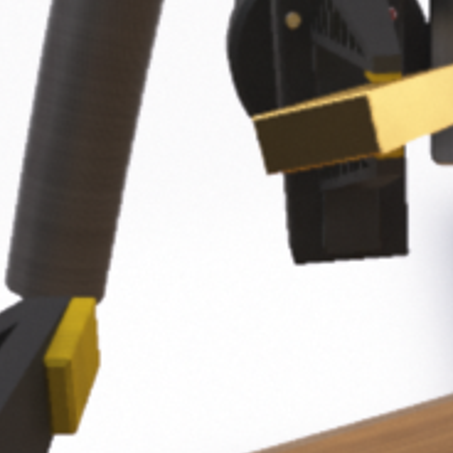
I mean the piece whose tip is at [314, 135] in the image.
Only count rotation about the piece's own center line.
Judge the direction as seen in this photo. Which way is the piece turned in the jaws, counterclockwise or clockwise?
Counterclockwise
